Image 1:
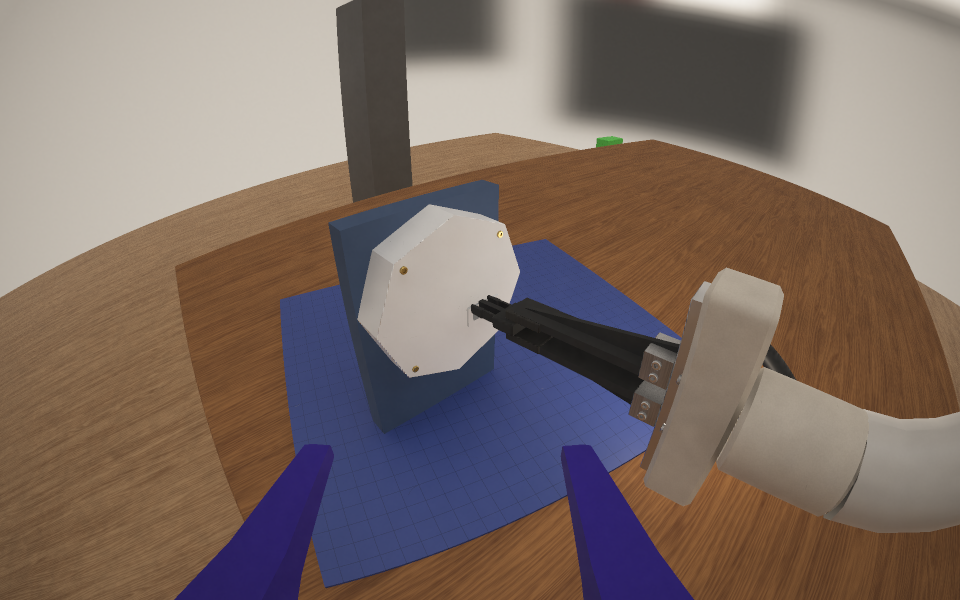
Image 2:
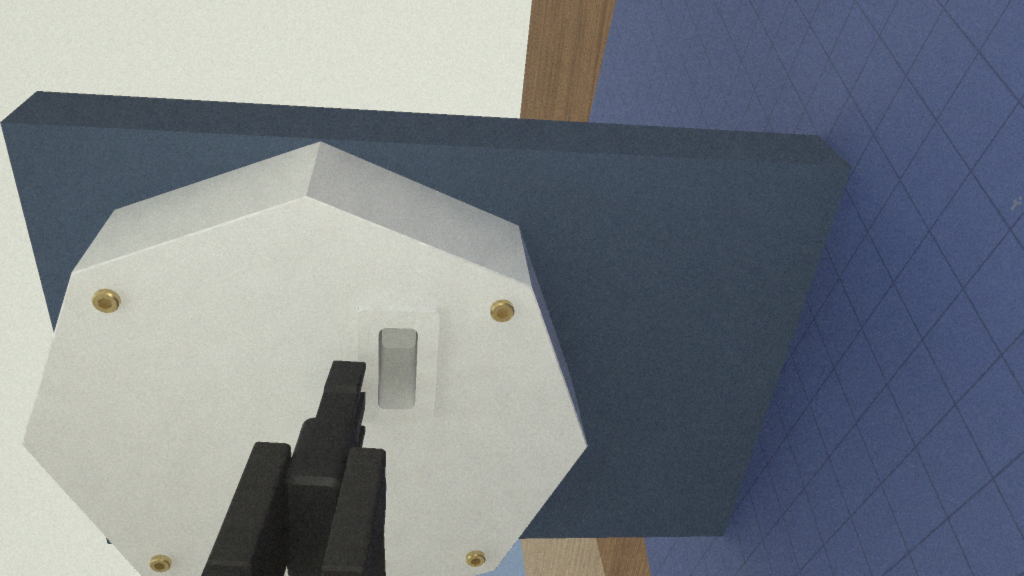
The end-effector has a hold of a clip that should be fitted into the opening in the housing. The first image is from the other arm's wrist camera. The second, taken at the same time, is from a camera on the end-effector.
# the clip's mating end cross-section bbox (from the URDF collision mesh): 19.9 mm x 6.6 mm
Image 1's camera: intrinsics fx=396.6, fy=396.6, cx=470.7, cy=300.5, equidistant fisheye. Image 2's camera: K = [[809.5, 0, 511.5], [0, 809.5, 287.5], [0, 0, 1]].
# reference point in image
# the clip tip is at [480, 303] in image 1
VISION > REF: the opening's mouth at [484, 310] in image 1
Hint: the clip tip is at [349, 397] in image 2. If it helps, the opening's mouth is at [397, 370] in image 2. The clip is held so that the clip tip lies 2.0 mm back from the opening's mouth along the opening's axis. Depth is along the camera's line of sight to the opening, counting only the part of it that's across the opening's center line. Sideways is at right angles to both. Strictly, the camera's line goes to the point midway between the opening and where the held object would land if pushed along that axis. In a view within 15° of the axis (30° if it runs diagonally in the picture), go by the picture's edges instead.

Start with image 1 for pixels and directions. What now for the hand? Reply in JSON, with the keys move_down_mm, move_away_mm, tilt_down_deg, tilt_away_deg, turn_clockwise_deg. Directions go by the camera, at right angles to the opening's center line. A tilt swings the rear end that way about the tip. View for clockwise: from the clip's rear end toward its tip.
{"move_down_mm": 2.6, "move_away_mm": 10.9, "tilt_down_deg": 6, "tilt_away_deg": 0, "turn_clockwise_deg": 0}
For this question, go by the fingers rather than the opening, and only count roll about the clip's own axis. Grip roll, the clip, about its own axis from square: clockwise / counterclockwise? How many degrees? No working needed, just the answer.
0.0°
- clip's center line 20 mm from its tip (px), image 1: [502, 313]
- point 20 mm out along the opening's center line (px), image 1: [504, 323]
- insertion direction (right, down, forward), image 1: [-0.65, -0.41, 0.64]
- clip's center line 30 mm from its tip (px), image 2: [322, 500]
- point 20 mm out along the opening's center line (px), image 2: [395, 437]
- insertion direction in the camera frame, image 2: [-0.10, -0.54, 0.84]
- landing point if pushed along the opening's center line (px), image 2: [350, 391]
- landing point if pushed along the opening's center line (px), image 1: [478, 302]
